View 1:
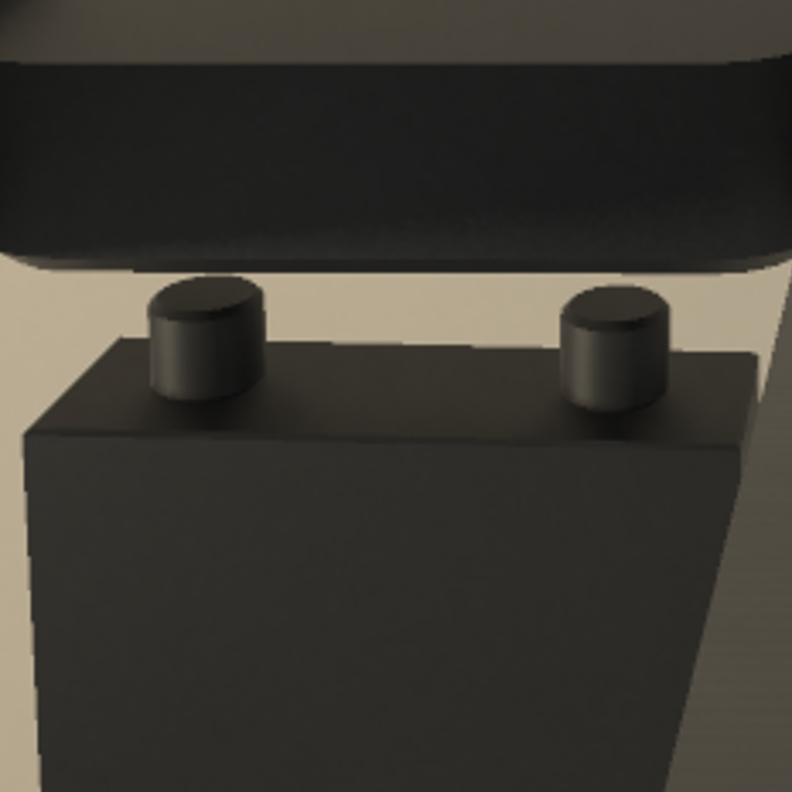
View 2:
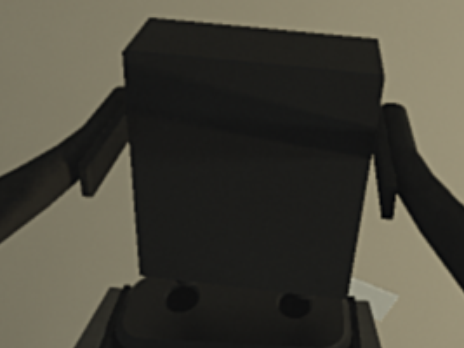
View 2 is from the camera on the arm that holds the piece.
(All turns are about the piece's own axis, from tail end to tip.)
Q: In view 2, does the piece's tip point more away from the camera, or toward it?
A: away
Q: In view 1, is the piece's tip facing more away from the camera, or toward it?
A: toward
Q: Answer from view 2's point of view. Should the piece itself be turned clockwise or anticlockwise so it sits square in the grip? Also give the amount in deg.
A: anticlockwise, 0.1°
